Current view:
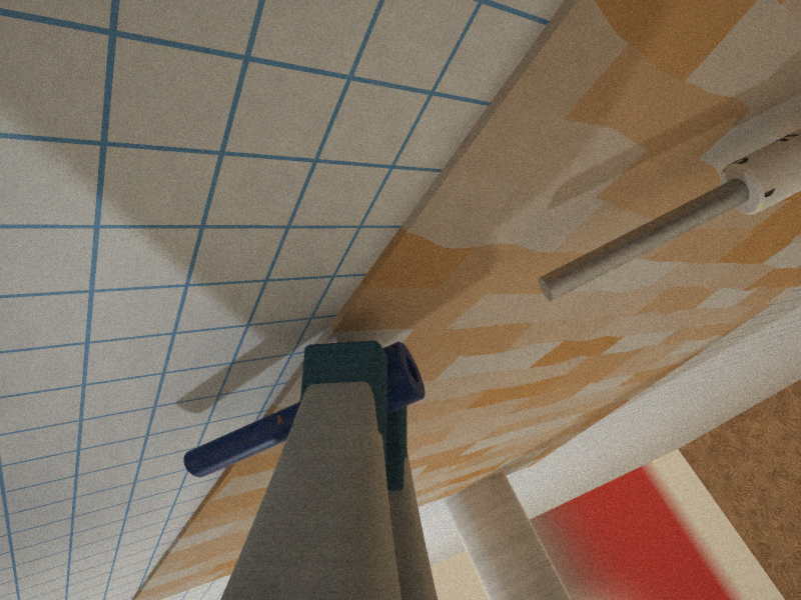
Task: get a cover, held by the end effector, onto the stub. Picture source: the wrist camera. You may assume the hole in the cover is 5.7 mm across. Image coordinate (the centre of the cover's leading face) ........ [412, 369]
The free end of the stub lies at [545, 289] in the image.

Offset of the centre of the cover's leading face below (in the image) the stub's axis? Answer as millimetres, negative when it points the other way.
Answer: 2.1
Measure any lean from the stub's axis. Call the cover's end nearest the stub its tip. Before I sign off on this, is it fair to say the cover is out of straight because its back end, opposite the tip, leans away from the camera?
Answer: Yes
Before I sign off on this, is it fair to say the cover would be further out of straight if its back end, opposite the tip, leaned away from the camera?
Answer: Yes
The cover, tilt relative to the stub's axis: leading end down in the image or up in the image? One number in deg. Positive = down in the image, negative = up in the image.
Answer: 3
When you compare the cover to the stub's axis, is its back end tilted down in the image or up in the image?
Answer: Up
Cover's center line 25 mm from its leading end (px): [302, 417]
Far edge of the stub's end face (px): [542, 291]
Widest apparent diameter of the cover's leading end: 63 px
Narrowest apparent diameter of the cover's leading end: 13 px
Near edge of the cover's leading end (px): [405, 372]
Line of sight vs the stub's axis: 74°
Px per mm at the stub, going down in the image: 5.1
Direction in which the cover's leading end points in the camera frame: [0.89, -0.41, -0.17]
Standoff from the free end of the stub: 30.6 mm
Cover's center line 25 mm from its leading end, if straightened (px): [297, 427]
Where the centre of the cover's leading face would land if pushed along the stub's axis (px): [549, 299]
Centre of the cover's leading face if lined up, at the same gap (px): [407, 359]
